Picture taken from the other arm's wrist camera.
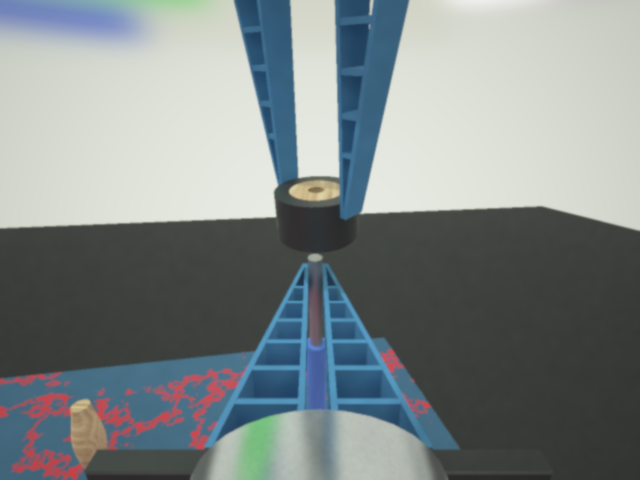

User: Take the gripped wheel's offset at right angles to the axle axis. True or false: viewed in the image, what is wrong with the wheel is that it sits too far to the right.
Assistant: True

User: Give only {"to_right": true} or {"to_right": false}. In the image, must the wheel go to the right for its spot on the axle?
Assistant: {"to_right": false}
